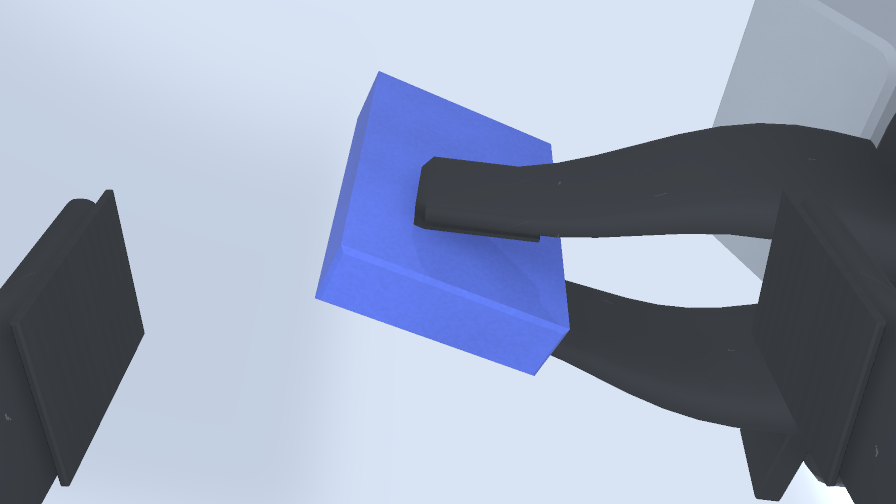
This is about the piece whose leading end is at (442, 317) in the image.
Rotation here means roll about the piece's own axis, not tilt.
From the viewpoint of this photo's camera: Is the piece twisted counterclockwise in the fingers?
No
